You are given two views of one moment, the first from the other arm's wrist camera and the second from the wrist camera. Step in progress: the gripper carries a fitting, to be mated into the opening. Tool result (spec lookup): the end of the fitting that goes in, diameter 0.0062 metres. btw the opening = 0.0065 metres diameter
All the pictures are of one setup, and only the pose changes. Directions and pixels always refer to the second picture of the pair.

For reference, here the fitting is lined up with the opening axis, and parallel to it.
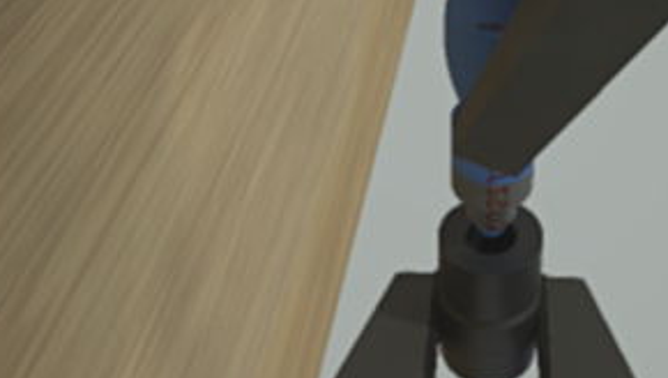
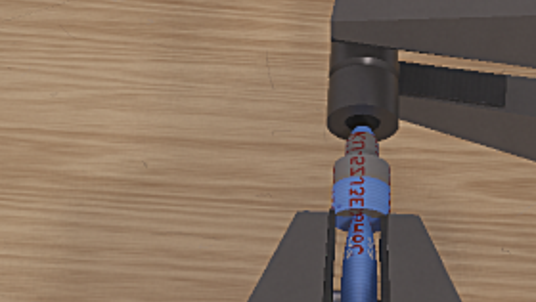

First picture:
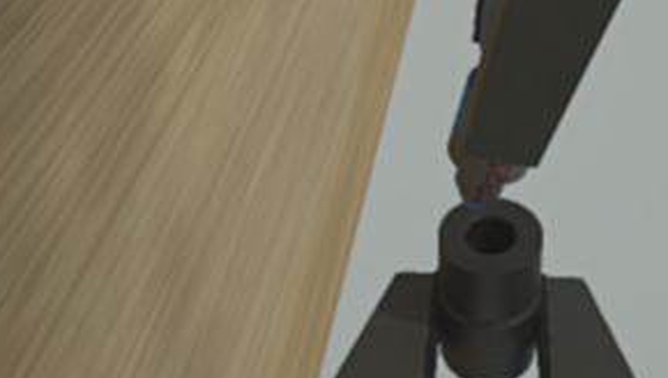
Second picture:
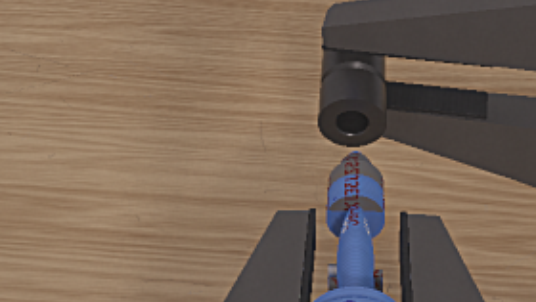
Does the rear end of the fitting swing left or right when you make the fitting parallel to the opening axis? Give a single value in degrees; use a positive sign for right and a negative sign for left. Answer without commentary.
0
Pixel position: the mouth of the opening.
[352, 123]
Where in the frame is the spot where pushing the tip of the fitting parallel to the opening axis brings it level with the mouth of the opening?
[356, 131]
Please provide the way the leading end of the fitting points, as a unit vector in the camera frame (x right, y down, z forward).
[0.03, -0.42, 0.91]
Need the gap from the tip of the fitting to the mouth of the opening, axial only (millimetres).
7 mm

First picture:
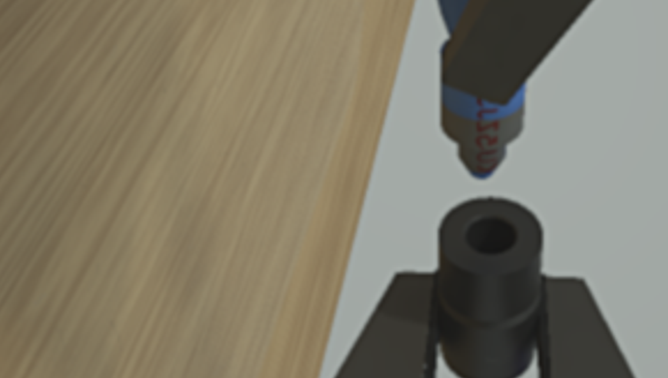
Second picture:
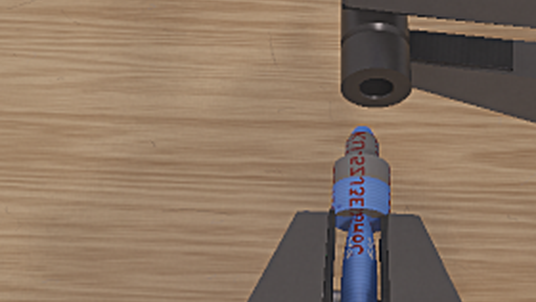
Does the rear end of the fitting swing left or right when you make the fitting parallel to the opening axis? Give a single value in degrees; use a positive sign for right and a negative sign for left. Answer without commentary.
2
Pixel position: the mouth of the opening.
[376, 88]
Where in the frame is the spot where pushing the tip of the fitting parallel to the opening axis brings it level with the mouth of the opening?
[362, 92]
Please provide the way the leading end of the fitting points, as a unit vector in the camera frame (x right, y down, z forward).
[0.04, -0.77, 0.64]
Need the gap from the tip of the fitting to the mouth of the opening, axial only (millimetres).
8 mm

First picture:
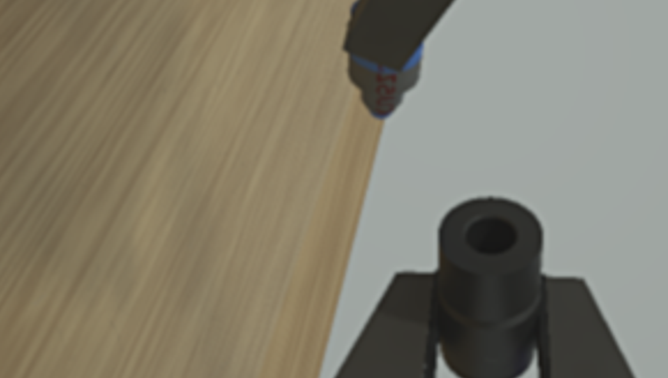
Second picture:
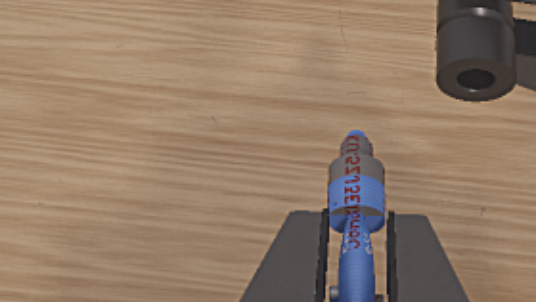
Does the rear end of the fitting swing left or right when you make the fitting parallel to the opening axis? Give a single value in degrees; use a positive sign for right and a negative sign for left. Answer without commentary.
-4
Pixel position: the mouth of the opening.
[475, 80]
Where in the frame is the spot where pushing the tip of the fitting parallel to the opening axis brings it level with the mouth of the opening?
[357, 121]
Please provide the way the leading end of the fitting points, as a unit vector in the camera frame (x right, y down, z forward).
[0.02, -0.71, 0.71]
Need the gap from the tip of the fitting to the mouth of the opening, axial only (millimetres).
3 mm
